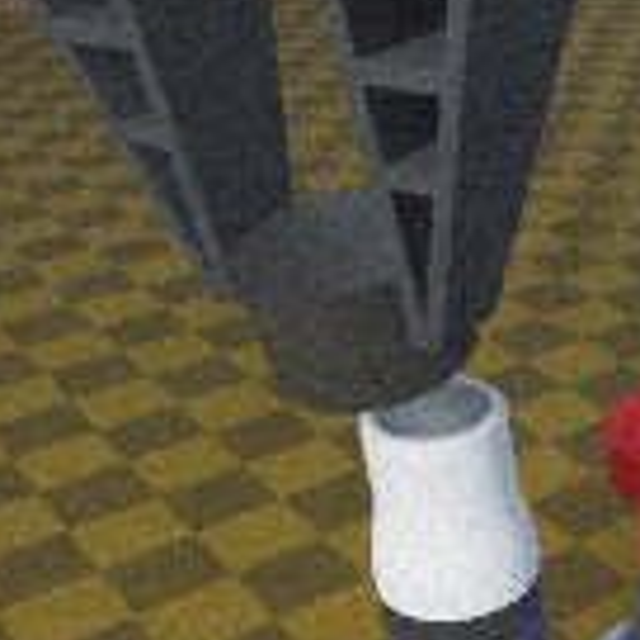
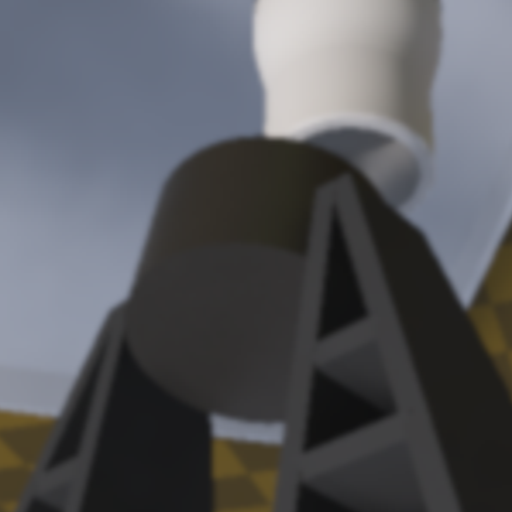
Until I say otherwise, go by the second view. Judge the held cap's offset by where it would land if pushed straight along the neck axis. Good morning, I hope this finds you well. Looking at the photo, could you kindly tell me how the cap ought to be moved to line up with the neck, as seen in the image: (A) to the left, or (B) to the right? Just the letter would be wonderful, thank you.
B
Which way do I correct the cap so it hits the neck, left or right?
right
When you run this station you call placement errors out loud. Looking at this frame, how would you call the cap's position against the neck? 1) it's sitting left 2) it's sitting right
1
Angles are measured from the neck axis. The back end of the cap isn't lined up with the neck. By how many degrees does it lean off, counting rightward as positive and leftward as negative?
-5°
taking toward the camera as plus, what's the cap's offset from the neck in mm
+7.0 mm
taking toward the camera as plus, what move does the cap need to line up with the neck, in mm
-7.0 mm
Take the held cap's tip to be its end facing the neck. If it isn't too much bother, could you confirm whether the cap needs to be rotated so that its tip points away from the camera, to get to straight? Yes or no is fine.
No
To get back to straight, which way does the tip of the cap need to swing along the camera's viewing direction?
Toward the camera
